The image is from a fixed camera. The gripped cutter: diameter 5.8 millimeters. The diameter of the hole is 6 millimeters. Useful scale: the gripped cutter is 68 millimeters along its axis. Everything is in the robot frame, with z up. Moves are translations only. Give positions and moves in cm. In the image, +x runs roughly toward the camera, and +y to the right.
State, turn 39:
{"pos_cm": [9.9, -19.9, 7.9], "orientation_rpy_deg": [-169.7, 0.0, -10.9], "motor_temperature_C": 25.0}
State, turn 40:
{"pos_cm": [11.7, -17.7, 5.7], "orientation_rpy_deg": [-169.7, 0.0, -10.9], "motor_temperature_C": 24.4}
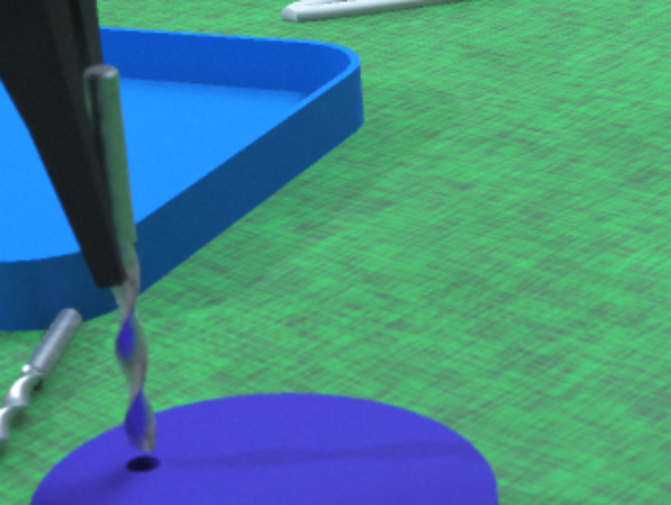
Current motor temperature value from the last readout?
24.4 C

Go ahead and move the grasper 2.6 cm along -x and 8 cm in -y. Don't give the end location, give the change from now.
[-2.6, -8.0, 0.0]

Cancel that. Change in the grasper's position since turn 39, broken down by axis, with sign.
[1.8, 2.2, -2.2]

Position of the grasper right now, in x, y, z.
[11.7, -17.7, 5.7]

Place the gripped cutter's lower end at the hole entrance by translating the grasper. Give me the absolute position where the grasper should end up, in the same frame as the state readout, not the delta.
[11.7, -17.7, 5.4]
